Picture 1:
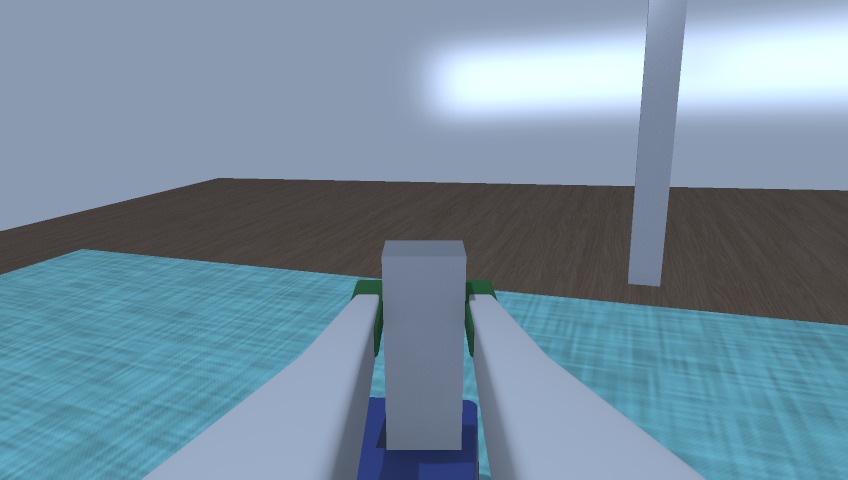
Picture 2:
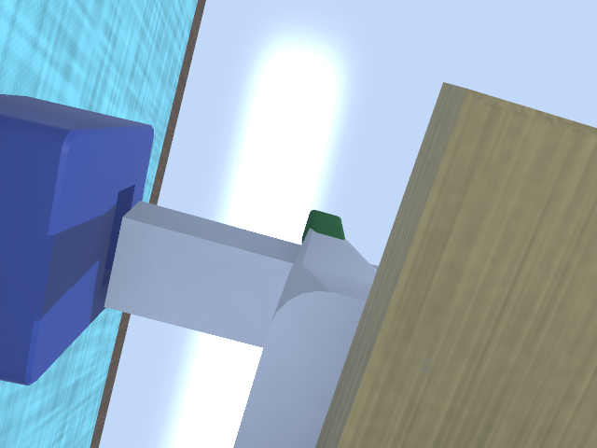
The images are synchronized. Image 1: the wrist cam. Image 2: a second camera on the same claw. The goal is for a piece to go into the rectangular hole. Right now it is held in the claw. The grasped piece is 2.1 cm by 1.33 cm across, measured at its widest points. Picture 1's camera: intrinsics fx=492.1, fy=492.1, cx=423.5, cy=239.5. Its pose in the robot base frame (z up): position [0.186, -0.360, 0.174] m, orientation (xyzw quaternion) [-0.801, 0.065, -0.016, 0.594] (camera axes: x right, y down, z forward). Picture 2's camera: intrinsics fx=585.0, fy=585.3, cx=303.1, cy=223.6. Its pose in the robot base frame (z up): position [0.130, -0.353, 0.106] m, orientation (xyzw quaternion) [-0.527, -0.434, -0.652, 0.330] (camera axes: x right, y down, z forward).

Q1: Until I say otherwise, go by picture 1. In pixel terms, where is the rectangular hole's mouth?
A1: (415, 433)

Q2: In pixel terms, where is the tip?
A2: (423, 434)

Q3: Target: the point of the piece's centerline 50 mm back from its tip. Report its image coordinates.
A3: (423, 276)

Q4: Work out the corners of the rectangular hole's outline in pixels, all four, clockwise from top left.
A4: (384, 417), (452, 419), (449, 450), (375, 447)

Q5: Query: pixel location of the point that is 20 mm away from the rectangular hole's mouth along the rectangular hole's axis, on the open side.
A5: (411, 375)

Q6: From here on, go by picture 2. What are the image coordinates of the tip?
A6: (122, 252)

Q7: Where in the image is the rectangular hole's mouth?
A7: (118, 234)

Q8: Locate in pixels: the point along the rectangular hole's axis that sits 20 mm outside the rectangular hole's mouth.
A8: (206, 253)

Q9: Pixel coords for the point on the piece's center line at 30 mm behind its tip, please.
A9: (253, 287)

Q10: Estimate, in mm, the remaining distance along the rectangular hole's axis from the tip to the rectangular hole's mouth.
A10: 2.2 mm

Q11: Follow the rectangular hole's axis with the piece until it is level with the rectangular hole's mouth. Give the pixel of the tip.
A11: (112, 250)

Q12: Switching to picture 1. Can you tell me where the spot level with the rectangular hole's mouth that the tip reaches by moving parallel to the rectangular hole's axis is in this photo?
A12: (424, 440)

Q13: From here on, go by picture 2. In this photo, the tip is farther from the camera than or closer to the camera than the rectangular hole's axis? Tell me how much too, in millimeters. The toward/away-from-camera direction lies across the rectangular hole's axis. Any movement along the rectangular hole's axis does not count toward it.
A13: closer, 2.1 mm

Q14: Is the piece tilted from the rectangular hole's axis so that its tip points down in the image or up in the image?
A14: up

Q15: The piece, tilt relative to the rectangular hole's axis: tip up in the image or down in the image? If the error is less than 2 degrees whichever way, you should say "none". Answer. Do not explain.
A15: up

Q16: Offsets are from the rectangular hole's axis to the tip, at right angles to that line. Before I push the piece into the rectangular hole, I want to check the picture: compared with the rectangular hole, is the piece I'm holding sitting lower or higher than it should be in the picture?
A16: lower

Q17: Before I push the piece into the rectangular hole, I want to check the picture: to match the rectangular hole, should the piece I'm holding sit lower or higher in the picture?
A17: higher

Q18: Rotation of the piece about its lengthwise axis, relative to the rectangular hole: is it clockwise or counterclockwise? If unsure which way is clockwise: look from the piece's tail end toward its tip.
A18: counterclockwise

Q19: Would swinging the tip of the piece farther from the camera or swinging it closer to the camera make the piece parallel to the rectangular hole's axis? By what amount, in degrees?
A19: farther, 1.1 degrees

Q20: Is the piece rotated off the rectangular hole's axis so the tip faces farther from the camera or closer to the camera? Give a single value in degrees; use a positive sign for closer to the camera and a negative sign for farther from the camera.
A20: 1.1

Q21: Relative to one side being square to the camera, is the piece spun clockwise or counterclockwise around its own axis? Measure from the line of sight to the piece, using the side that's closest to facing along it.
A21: counterclockwise
